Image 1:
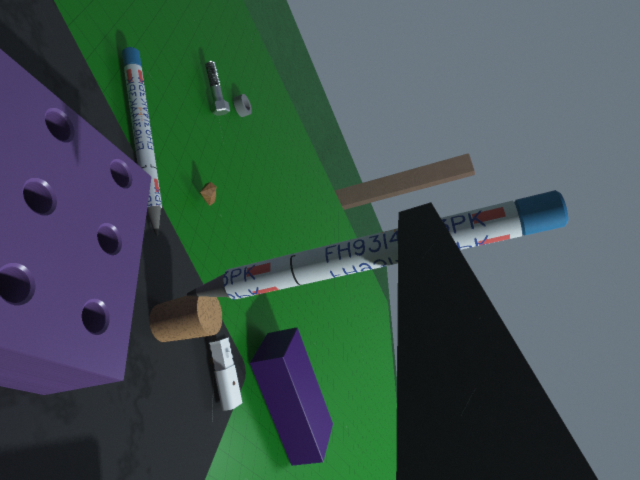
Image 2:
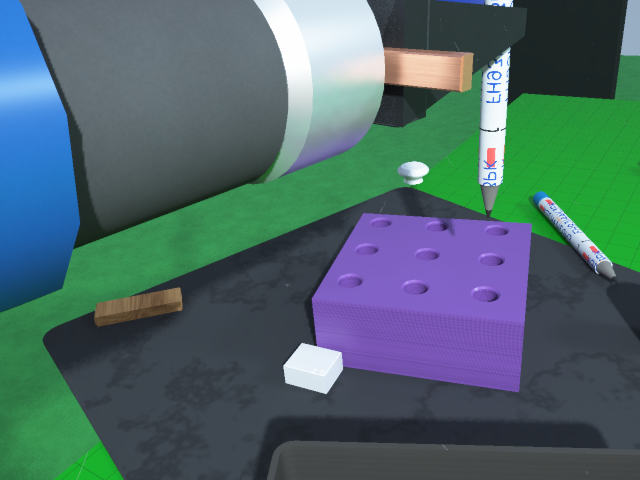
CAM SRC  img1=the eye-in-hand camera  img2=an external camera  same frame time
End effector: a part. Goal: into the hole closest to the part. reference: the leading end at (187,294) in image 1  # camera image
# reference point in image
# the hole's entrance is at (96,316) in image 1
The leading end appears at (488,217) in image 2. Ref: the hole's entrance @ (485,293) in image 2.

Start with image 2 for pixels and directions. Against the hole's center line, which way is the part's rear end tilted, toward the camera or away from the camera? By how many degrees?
0.1° toward

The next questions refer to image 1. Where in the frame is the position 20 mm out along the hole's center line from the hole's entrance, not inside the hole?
(134,307)

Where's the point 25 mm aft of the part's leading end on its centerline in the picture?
(242,281)

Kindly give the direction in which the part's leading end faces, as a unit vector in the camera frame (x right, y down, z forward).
[-0.93, 0.23, 0.28]

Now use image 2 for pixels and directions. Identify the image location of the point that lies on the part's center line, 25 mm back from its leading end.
(490,172)

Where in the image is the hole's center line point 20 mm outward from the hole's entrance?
(486,262)

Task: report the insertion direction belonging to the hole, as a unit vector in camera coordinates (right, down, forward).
[0.09, 0.88, 0.46]

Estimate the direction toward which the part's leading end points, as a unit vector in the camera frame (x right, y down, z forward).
[0.09, 0.88, 0.46]

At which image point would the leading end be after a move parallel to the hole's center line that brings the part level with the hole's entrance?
(484,293)

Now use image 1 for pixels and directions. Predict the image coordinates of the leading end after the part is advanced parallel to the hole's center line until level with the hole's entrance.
(95,316)
